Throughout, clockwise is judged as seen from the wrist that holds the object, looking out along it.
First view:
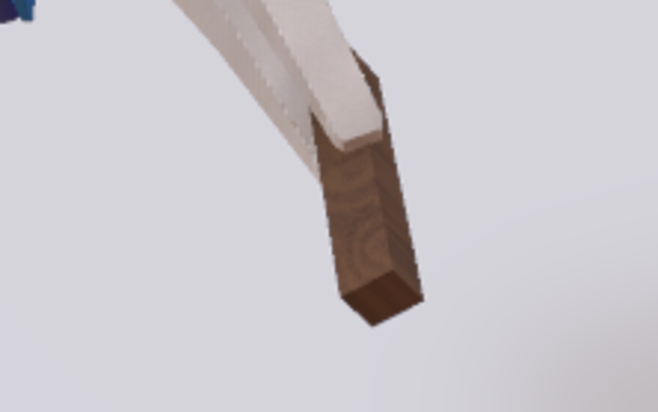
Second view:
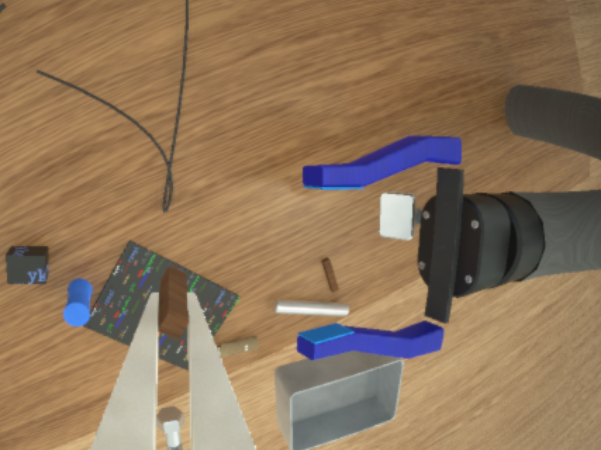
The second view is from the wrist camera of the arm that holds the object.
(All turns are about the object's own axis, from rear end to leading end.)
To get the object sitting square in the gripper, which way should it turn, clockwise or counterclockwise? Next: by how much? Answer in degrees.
28.0° counterclockwise

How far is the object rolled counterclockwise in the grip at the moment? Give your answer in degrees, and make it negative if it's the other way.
-28.0

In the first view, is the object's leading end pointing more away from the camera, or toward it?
toward
